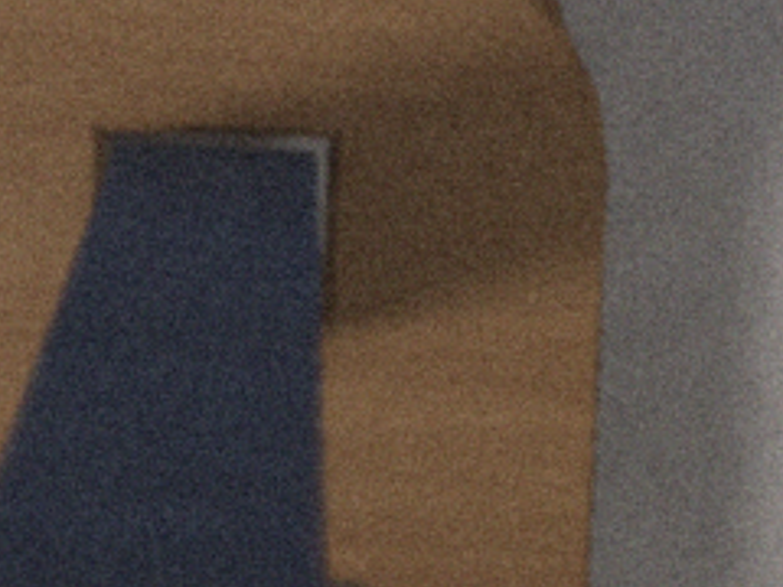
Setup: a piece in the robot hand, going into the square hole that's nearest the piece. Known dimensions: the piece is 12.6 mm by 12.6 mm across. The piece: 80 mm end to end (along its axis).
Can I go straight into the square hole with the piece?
Yes. It's lined up and straight, so push it straight in.
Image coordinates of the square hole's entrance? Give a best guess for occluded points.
[213, 245]
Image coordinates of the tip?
[214, 244]
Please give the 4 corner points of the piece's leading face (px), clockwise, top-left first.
[117, 143], [316, 151], [310, 345], [113, 335]
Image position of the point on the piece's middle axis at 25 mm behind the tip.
[196, 360]
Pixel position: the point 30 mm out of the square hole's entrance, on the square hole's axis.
[188, 392]
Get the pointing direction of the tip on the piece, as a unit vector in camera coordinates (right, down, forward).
[0.12, -0.11, 0.99]
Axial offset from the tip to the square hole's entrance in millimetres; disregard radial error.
Unclear when looking along the axis: roughly 0 to 6 mm. A look from the side would help.
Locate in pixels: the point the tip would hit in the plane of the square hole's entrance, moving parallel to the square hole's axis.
[214, 243]
